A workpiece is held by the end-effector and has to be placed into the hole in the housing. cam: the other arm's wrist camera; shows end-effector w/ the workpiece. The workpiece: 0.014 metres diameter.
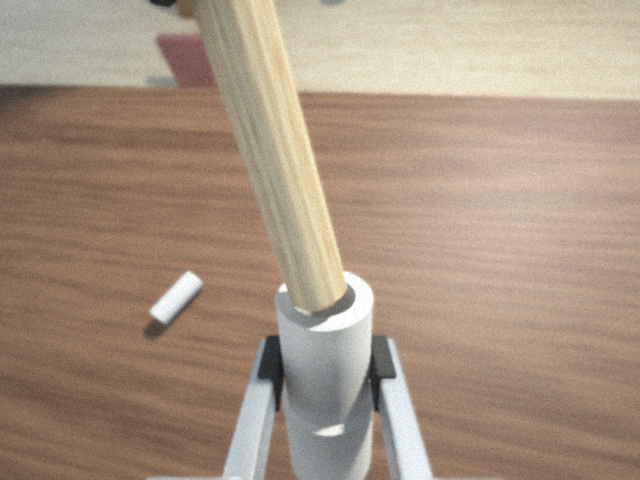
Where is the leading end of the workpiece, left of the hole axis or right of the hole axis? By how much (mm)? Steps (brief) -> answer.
Tip at [320, 298], hole at [323, 295]
Gap along the axis ≈ 2.6 mm
Pushed straight in, it lands at [320, 307]
Its miss has a component of 3.3 px left
Scale that way ≈ 4.0 px/mm
Offset = 3.3 / 4.0 = 0.8 mm
=> 0.8 mm left

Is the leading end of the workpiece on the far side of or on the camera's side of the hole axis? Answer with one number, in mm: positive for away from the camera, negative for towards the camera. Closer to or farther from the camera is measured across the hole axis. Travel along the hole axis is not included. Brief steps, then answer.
Tip at [320, 298], hole at [323, 295]
Gap along the axis ≈ 2.6 mm
Pushed straight in, it lands at [320, 307]
Its miss has a component of 11.8 px towards the camera
Scale that way ≈ 2.53 px/mm
Offset = 11.8 / 2.53 = 4.7 mm
=> -4.7

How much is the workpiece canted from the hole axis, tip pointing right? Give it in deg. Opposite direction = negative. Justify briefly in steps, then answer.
Tip at [320, 298]
50 mm back along its center line: [254, 76]
If it were straight, that would be at [308, 66]
The difference has a component of 58.3 px left
At about 5.55 px/mm, that's 58.3 / 5.55 = 10.5 mm
Its rear end leans asin(10.5 / 50) = 12° that way, so its tip points right
=> 12

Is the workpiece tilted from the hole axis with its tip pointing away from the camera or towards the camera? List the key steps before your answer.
If it were straight, the workpiece would be seen about 52° from end-on
It's seen about 60° from end-on
Its rear end leans 60 - 52 = 8° away from the camera, so its tip points towards the camera
=> Towards

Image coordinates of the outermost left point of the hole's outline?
[291, 297]

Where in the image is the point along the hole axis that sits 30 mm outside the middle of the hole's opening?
[318, 183]

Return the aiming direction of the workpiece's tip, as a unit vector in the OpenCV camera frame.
[0.25, 0.90, 0.35]
